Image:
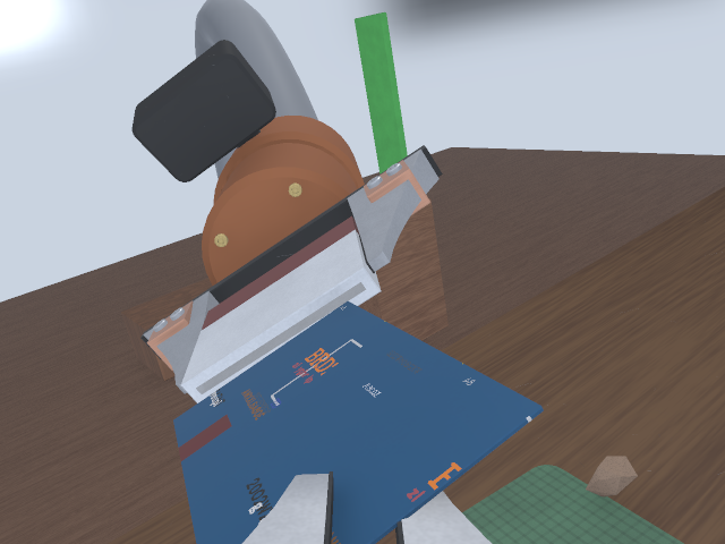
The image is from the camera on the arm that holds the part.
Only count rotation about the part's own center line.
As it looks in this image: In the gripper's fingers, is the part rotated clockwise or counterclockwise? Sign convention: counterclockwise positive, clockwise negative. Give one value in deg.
29

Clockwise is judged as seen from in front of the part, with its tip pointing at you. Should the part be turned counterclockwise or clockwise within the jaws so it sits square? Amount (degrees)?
Counterclockwise, 29 degrees

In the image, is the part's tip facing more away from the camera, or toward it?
Away

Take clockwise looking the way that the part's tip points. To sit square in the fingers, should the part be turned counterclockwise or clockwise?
Clockwise
